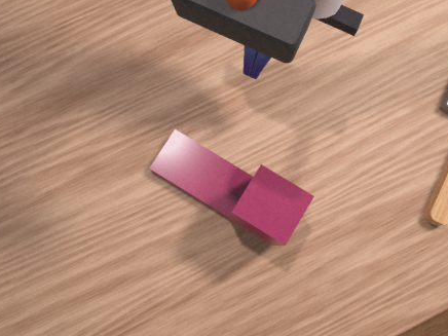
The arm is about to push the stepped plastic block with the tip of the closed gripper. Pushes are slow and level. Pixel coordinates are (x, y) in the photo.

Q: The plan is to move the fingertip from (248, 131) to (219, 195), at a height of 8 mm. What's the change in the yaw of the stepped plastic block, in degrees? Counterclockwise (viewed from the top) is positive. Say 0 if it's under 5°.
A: 31
